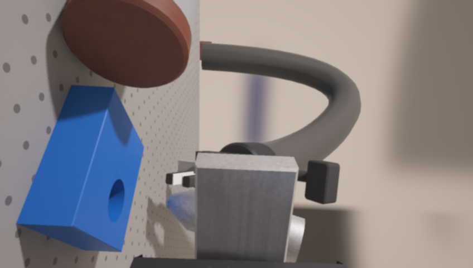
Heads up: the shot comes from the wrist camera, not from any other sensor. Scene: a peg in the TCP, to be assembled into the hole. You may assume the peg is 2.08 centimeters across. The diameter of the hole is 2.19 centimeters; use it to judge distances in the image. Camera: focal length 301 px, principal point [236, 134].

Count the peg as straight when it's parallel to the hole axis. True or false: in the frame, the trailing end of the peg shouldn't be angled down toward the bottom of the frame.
True
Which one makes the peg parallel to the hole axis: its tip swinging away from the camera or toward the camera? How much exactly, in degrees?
8° toward
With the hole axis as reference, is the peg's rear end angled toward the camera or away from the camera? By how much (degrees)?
8° toward
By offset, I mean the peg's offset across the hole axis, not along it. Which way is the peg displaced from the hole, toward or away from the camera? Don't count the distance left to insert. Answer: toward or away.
toward
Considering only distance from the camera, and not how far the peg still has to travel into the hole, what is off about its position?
It is too close to the camera
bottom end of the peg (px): [170, 200]
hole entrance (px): [116, 200]
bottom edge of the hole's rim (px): [113, 222]
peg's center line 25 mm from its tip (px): [219, 216]
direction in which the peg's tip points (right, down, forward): [-0.95, -0.25, 0.18]
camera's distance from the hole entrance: 17.0 cm
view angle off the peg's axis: 72°
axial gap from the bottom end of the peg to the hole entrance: 29.2 mm
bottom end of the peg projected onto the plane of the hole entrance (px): [110, 197]
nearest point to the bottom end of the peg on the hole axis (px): [173, 203]
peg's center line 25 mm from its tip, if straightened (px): [222, 202]
